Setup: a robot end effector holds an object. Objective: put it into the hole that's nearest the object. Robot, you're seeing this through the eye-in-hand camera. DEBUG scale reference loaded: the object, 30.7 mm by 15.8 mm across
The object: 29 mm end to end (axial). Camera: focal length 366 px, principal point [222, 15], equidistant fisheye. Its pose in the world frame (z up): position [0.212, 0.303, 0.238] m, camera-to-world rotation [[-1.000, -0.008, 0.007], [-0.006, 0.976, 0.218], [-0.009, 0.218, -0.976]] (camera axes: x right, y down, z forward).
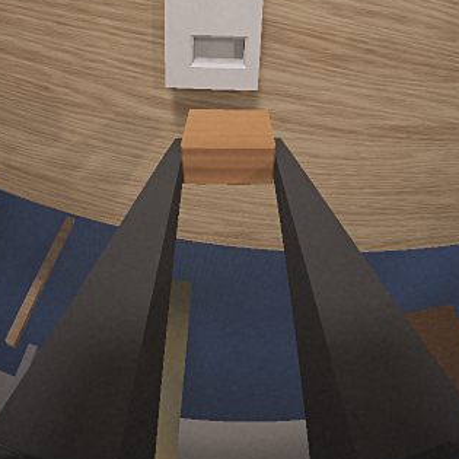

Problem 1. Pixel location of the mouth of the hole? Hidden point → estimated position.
[218, 52]

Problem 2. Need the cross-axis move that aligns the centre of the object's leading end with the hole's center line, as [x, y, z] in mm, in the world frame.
[5.5, -2.5, 0.0]

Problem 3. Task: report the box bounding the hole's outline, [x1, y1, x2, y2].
[193, 37, 245, 65]

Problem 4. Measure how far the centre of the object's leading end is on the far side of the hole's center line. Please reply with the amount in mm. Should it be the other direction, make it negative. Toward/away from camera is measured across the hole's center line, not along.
+2.5

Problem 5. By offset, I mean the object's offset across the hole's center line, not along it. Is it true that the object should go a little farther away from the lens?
No

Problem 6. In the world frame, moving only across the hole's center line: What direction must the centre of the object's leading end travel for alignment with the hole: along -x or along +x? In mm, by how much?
5.5 mm +x

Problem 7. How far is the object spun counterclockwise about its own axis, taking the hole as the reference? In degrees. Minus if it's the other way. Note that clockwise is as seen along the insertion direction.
+1.8

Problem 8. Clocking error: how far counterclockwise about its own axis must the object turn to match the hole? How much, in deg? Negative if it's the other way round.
-1.8

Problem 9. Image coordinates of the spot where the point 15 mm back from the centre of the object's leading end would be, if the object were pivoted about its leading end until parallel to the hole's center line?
[228, 146]

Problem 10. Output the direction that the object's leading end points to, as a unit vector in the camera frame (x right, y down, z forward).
[0.02, -0.18, 0.98]

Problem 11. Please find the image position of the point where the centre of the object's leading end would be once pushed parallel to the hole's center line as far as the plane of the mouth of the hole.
[227, 55]

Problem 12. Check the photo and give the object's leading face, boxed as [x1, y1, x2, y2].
[191, 109, 265, 142]

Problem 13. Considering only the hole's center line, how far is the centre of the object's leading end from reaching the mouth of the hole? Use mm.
Unclear at this size: about 75 to 99 mm. A closer look would help.

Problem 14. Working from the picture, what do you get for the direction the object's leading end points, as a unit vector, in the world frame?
[-0.01, 0.04, -1.00]

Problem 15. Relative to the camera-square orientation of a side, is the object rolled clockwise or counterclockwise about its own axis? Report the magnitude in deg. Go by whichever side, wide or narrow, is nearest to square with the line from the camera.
0.3° counterclockwise

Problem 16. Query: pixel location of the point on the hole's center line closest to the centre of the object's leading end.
[214, 121]

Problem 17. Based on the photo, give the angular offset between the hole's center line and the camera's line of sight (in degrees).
18.4

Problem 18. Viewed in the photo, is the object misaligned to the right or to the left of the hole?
Right

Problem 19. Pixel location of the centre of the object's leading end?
[228, 126]

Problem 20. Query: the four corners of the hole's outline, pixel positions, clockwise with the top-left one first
[193, 37], [245, 39], [243, 65], [193, 64]
